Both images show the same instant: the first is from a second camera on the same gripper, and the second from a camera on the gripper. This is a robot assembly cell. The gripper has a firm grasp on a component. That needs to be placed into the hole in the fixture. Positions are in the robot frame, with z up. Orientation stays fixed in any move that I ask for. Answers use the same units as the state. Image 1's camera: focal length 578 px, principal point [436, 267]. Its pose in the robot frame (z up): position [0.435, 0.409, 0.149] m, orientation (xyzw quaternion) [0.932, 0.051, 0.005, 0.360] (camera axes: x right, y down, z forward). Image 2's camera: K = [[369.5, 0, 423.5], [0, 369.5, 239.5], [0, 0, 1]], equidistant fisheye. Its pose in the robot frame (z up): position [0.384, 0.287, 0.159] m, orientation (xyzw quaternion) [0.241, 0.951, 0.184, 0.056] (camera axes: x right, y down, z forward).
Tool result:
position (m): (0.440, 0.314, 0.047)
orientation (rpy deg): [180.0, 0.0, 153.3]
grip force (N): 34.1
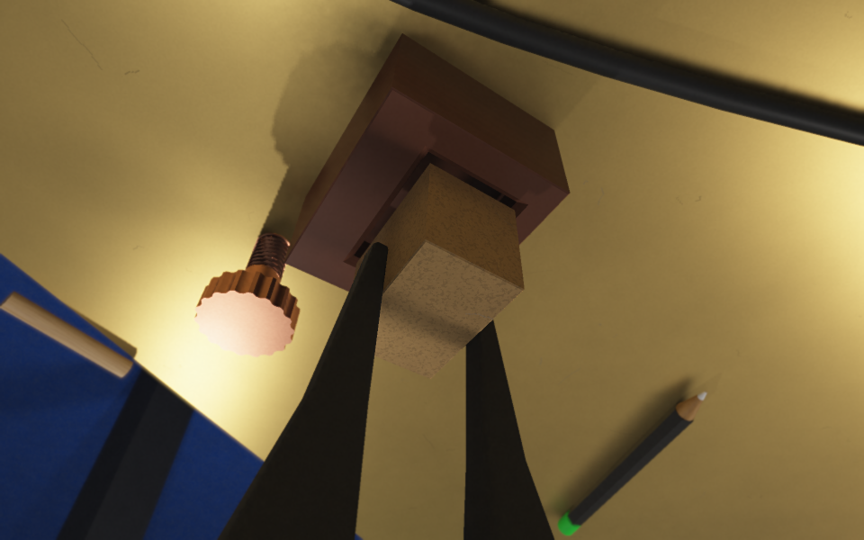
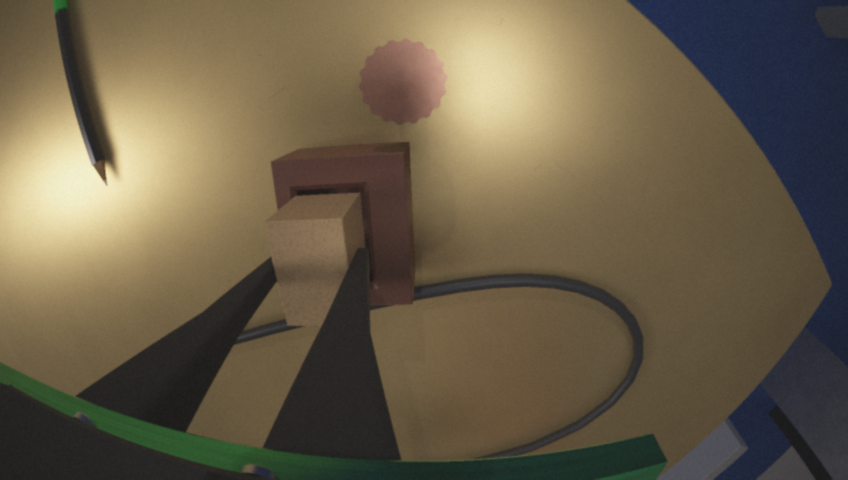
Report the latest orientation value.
[180.0, 0.0, 153.3]

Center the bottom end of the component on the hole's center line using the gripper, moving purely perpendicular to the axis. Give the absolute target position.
(0.440, 0.314, 0.047)
